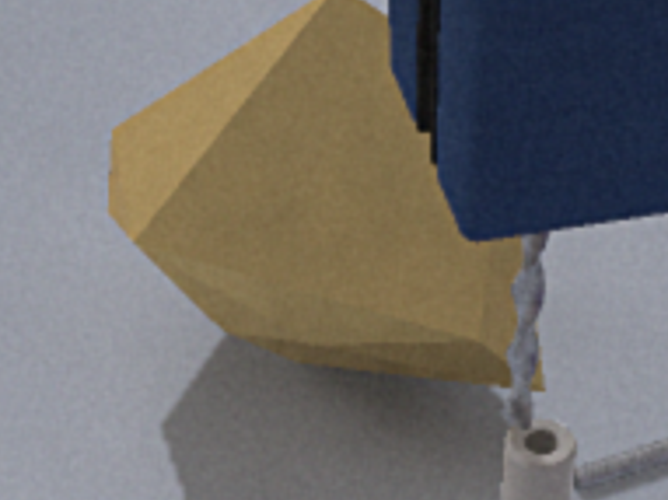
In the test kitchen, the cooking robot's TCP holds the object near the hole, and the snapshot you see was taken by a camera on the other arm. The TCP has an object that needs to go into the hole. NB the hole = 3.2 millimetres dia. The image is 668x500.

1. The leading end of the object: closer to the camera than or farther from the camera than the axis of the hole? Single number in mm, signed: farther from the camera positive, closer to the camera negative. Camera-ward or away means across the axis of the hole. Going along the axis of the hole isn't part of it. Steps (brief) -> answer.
Lower end at x=516, y=421, hole at x=541, y=441
Gap along the axis ≈ 0.2 mm
Pushed straight in, it lands at x=516, y=423
Its miss has a component of 16.1 px farther from the camera
Scale that way ≈ 7.58 px/mm
Offset = 16.1 / 7.58 = 2.1 mm
Answer: 2.1
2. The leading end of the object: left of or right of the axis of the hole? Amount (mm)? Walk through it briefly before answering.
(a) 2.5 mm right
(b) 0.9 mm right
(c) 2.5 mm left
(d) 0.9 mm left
Lower end at x=516, y=421, hole at x=541, y=441
Gap along the axis ≈ 0.2 mm
Pushed straight in, it lands at x=516, y=423
Its miss has a component of 26.2 px left
Scale that way ≈ 10.64 px/mm
Offset = 26.2 / 10.64 = 2.5 mm
Answer: c
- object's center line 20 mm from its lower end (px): x=530, y=255
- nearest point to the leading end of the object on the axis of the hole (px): x=541, y=439
